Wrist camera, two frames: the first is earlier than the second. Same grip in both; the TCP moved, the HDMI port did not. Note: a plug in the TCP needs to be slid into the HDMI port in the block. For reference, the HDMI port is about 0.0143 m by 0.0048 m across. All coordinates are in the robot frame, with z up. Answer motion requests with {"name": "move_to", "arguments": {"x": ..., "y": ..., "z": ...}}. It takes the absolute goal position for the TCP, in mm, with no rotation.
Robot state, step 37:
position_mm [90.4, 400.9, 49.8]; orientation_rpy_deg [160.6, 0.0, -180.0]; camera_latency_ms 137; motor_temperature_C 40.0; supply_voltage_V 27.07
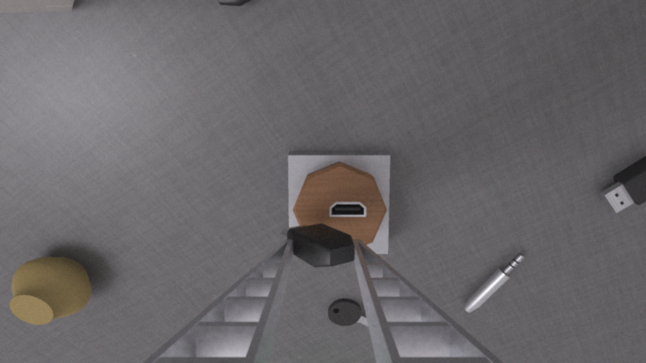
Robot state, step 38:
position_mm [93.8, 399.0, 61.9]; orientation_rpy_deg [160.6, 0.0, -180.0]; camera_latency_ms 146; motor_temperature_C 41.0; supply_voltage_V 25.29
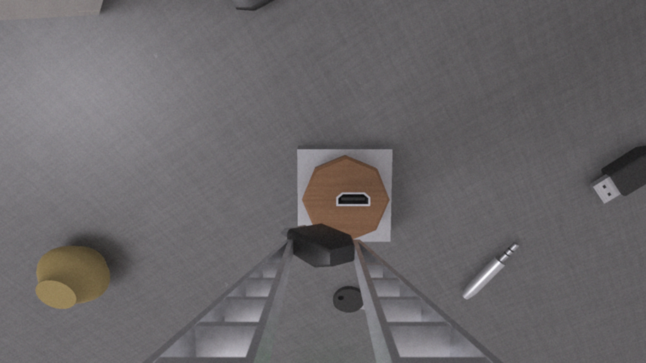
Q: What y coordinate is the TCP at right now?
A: 399.0
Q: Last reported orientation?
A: [160.6, 0.0, -180.0]
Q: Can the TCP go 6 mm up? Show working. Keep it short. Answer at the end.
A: Now at [93.8, 399.0, 61.9]
Move by [0.0, 0.0, 6.0]
x: 93.8 + 0.0 = 93.8
y: 399.0 + 0.0 = 399.0
z: 61.9 + 6.0 = 67.9
So: {"name": "move_to", "arguments": {"x": 93.8, "y": 399.0, "z": 67.9}}
